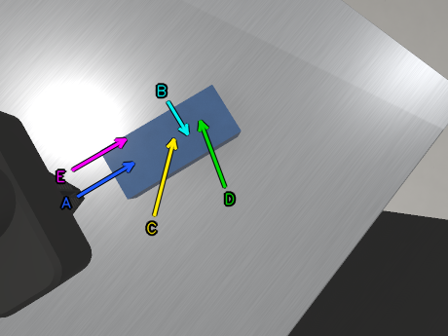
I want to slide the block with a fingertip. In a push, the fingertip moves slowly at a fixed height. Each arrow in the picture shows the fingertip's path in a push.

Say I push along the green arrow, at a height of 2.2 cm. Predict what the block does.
It slides, and turns counterclockwise by about 30° (seen from above).
